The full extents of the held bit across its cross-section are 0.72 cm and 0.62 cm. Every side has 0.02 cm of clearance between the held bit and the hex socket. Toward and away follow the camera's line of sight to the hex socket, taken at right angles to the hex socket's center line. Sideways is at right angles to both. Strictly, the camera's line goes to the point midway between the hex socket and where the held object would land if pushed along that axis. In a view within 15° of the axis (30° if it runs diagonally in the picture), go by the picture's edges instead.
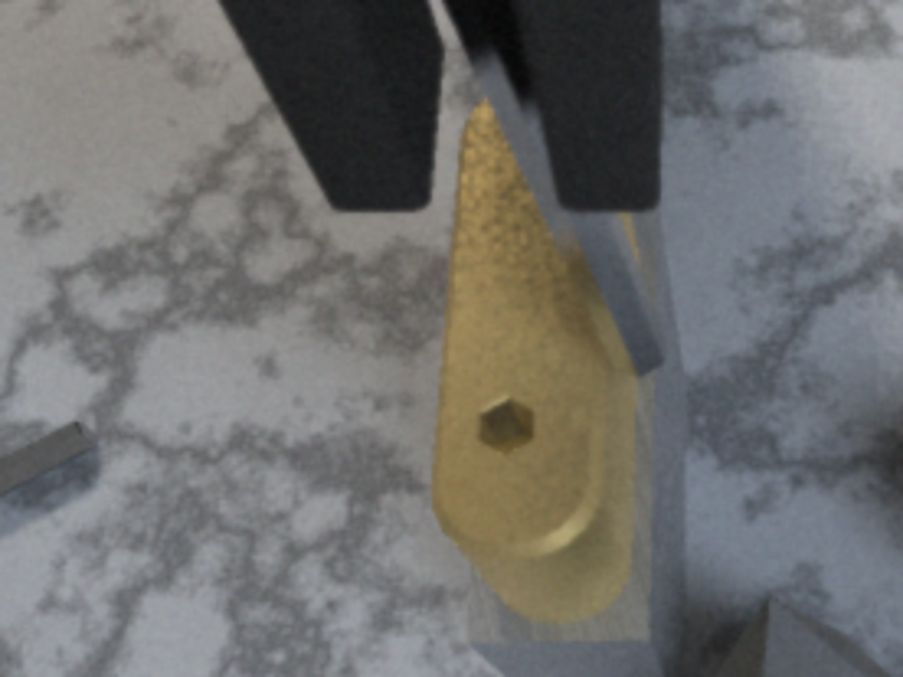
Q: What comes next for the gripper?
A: Tilt the held bit's top 6 deg right and 9 deg to the near side, pivoting on its tip. Shift the held bit 18.4 mm left and 1.2 mm to the near side. Then slide it straight in.
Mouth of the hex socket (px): (506, 425)
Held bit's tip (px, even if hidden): (641, 356)
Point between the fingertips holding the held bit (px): (501, 129)
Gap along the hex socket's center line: 2.1 mm
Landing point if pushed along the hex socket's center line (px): (643, 366)
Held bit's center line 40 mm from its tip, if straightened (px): (574, 56)
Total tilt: 11 deg
